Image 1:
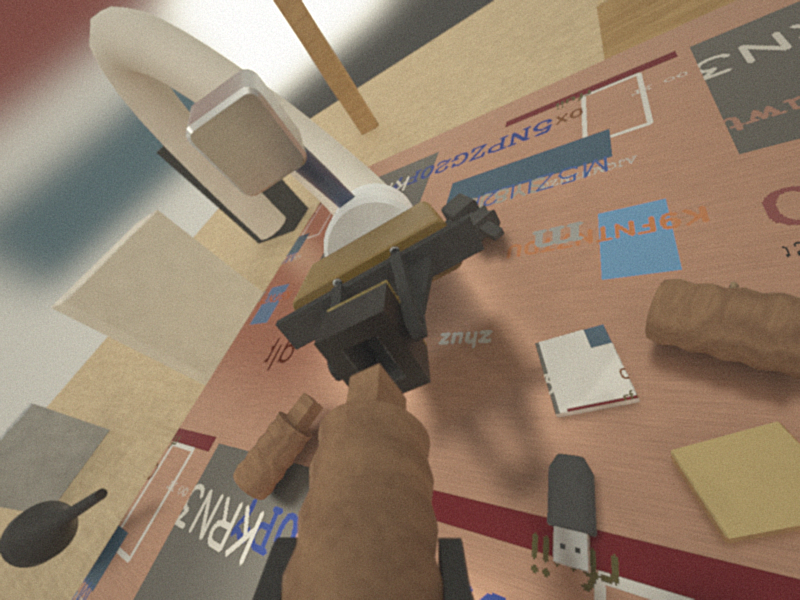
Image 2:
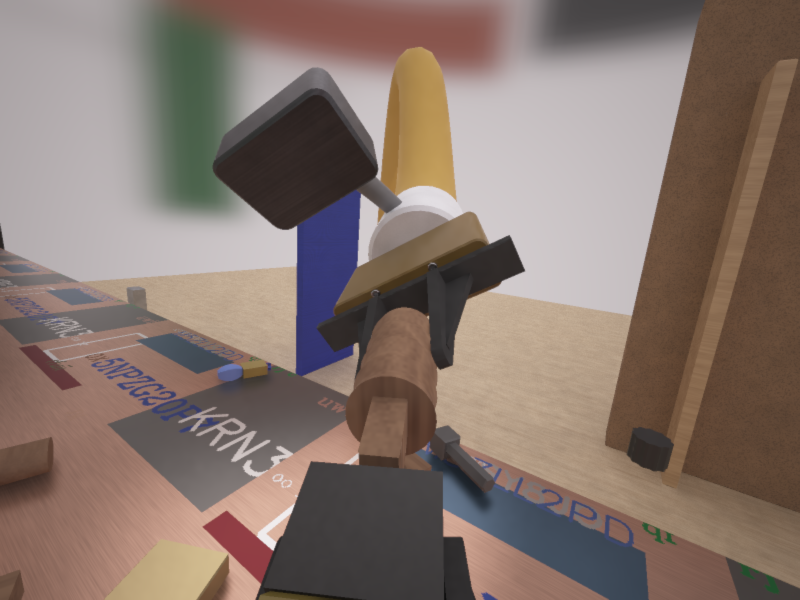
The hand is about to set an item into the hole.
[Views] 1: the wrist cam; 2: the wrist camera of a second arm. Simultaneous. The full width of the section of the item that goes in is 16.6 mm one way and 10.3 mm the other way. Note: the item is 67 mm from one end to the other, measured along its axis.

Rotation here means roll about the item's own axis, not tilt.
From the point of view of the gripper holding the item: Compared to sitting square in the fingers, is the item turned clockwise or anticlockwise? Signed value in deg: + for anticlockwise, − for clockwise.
29

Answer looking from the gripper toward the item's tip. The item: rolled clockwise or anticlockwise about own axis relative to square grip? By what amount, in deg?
29 degrees anticlockwise

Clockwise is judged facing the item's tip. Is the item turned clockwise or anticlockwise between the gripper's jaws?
clockwise

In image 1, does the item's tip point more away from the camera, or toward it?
away
